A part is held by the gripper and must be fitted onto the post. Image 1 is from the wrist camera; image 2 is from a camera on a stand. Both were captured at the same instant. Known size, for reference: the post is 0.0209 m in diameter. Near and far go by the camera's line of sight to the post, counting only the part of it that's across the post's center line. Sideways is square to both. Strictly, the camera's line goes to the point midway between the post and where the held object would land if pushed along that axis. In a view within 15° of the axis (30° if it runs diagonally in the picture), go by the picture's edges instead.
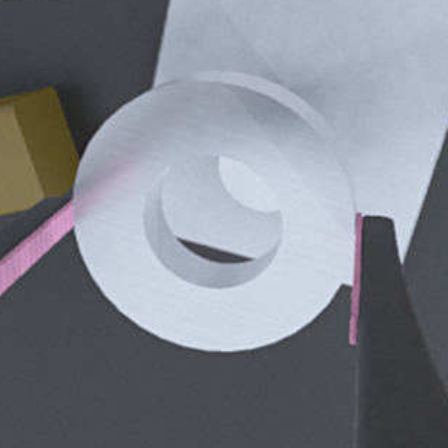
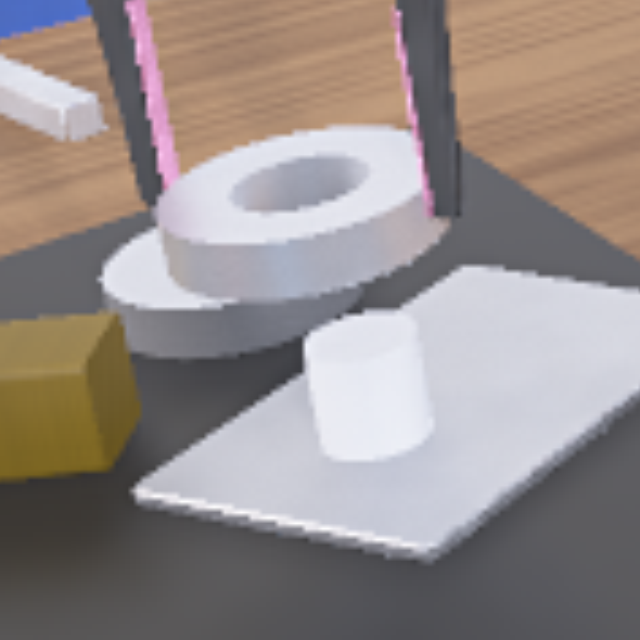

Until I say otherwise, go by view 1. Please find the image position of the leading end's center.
(225, 203)
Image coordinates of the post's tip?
(266, 166)
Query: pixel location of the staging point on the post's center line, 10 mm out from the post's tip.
(259, 179)
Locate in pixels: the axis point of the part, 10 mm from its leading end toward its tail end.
(214, 220)
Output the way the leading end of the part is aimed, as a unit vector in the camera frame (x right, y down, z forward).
[0.07, -0.33, 0.94]
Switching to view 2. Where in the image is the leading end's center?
(311, 239)
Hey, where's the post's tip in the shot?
(359, 337)
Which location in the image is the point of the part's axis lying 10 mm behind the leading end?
(302, 193)
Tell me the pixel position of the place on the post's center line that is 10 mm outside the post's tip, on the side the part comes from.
(350, 291)
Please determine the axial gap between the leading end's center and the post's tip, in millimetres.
22.0 mm
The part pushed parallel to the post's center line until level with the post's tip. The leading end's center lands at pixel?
(331, 340)
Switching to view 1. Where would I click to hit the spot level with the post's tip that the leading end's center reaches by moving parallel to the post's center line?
(243, 172)
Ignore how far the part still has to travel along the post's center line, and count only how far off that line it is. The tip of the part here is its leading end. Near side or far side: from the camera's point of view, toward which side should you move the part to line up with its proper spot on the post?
Near side
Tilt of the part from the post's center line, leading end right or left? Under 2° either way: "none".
none
